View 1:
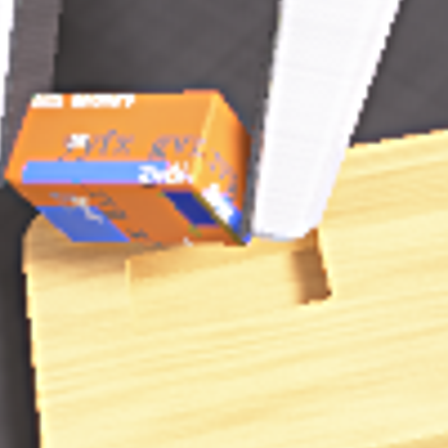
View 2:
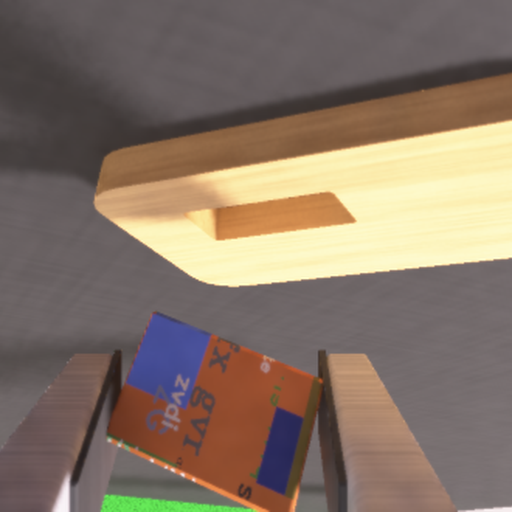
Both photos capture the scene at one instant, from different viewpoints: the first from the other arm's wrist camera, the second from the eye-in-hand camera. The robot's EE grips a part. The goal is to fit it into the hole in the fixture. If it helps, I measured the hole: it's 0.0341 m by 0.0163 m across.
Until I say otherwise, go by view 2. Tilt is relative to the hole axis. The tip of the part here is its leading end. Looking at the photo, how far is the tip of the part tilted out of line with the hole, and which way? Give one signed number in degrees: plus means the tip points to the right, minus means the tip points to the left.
17°

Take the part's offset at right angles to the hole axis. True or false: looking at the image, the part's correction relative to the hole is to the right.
True

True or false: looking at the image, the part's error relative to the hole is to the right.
False

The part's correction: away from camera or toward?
Toward the camera.

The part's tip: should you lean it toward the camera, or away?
away

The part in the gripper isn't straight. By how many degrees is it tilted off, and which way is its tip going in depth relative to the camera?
7°, tip toward the camera
